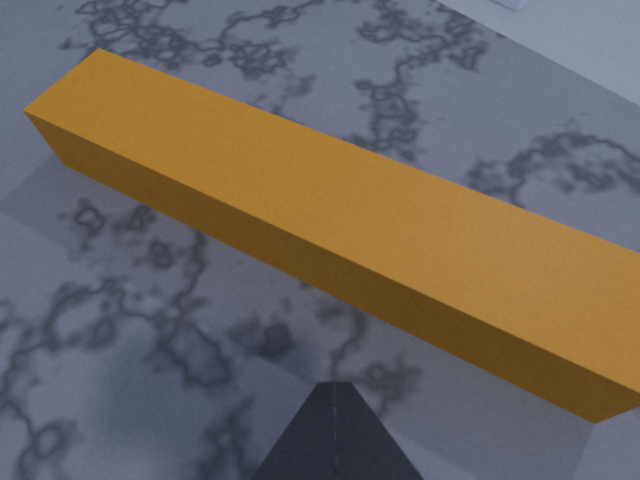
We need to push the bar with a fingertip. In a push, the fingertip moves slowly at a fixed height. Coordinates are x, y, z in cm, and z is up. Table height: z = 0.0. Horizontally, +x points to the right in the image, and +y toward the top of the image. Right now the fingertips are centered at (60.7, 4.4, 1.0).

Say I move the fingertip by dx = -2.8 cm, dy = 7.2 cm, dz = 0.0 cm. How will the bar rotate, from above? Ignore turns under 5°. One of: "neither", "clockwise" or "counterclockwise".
clockwise

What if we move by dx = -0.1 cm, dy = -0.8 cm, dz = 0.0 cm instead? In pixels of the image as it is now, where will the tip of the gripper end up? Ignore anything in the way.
(331, 437)

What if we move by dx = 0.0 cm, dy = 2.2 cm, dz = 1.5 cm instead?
(333, 317)

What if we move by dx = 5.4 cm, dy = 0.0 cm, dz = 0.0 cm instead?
(523, 405)
